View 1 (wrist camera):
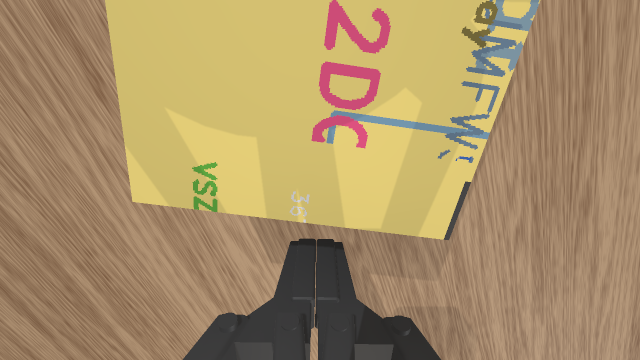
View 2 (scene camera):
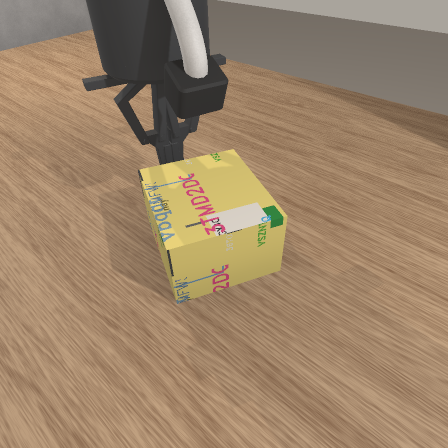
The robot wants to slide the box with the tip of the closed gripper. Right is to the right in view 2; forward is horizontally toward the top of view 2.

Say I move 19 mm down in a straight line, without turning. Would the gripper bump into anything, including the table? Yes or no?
No
